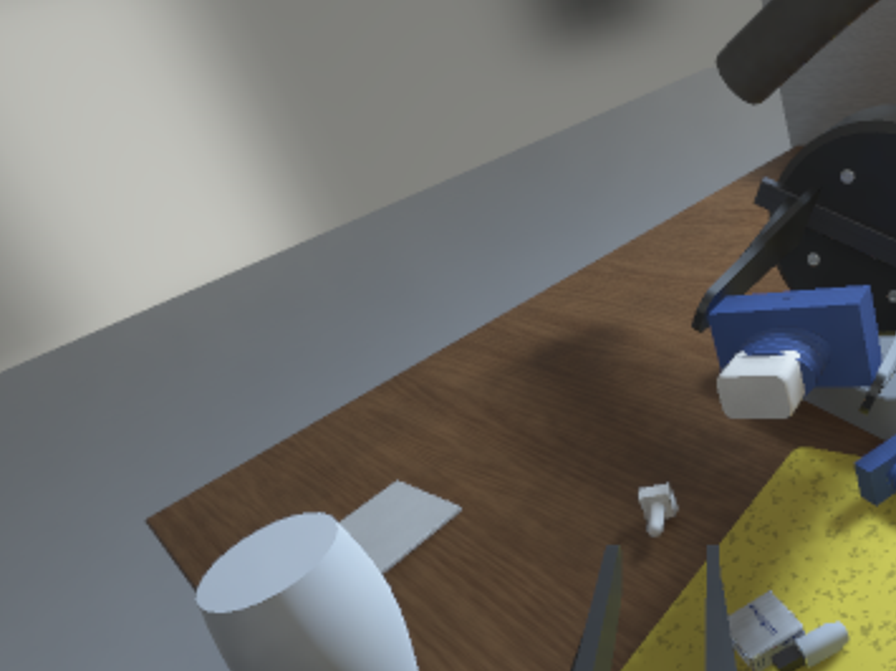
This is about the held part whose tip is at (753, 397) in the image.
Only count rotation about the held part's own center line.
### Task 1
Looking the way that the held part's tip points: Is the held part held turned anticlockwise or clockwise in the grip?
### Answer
Clockwise

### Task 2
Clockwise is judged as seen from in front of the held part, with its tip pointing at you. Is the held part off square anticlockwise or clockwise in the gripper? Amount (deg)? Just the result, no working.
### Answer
32° anticlockwise

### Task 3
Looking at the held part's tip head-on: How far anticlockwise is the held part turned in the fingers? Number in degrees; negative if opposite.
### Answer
+32
